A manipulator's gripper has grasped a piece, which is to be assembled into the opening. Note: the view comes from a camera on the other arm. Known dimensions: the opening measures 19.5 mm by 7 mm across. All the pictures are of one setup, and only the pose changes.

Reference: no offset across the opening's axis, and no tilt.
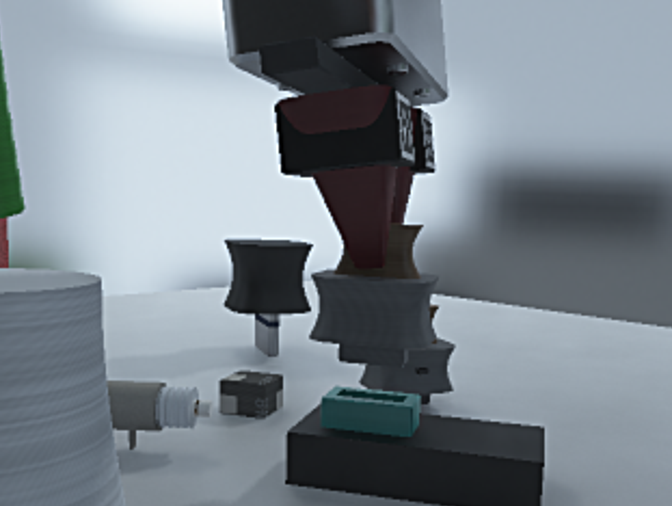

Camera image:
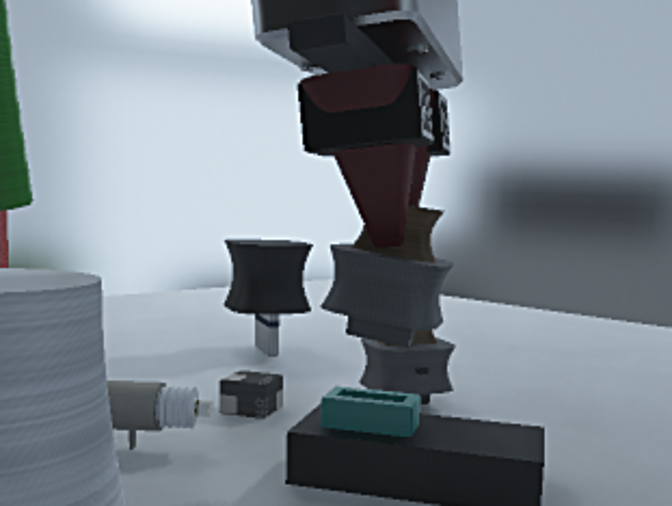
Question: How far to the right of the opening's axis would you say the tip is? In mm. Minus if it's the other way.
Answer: 1

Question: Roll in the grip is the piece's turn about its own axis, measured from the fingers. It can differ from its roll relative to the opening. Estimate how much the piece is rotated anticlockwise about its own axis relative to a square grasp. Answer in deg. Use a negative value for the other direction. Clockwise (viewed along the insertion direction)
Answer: 0

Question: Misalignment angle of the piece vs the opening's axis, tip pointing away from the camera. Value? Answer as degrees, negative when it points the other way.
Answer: 1
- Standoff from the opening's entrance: 15 mm
